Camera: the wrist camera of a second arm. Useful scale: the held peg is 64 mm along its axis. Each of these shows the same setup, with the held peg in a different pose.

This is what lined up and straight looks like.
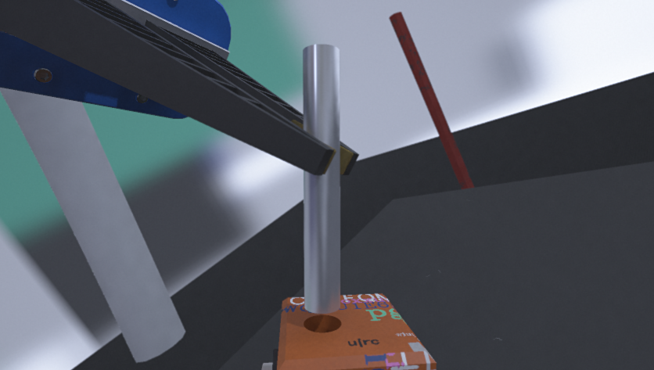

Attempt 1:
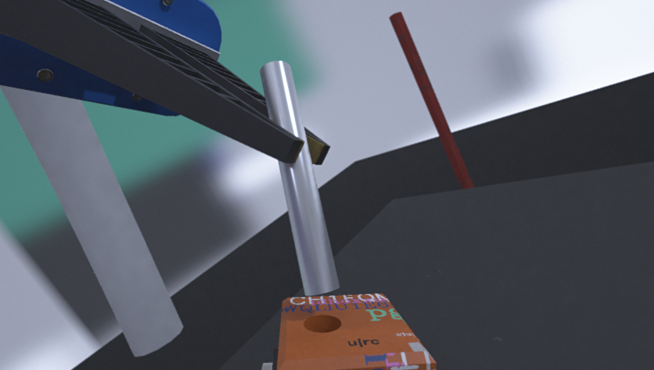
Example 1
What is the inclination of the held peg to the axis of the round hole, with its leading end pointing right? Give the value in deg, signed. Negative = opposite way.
12
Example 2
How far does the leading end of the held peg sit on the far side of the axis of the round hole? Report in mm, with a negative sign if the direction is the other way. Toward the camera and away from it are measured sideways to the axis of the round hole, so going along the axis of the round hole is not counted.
1.4
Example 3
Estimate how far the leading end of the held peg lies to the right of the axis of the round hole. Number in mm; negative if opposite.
0.0

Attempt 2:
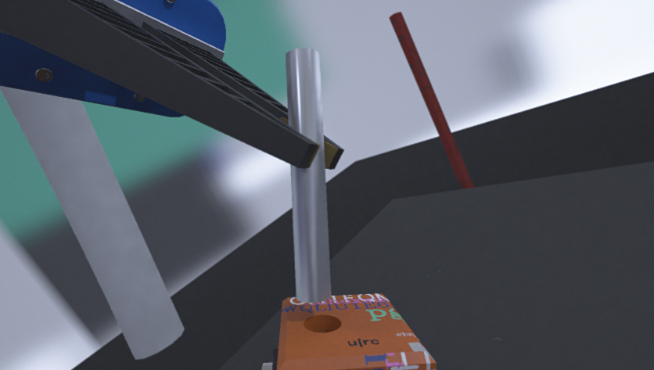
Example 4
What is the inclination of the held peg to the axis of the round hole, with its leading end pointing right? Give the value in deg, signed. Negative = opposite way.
2
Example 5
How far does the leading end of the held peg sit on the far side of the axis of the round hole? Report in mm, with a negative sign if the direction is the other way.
2.6
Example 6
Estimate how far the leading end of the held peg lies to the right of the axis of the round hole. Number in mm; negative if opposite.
-2.2
